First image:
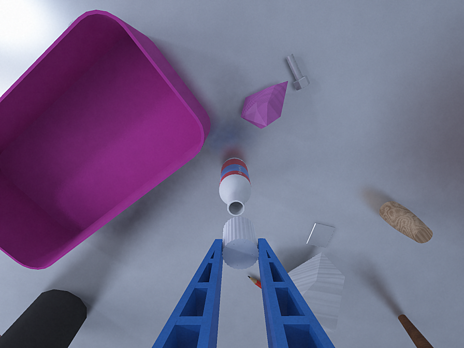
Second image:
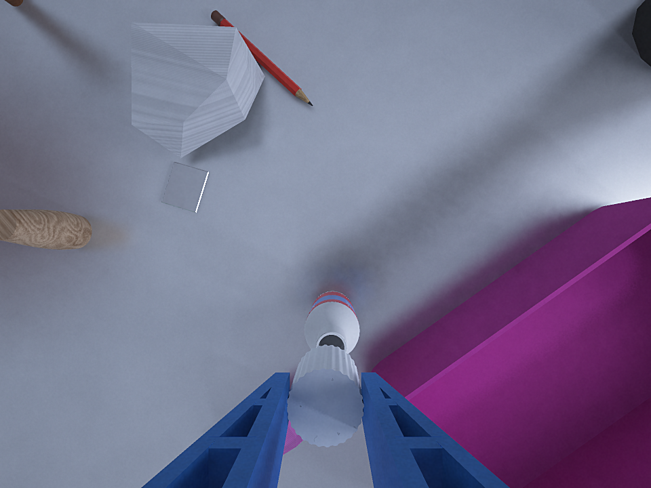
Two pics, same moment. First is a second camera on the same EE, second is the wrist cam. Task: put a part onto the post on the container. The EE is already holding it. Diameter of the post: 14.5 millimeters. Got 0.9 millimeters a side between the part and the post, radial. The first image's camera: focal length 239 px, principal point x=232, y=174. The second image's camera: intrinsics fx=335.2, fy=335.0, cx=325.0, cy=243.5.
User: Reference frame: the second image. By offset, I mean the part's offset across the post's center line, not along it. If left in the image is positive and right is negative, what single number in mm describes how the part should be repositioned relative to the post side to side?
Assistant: -1.3 mm
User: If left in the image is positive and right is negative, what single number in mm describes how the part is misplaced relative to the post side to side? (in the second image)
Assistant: +1.3 mm
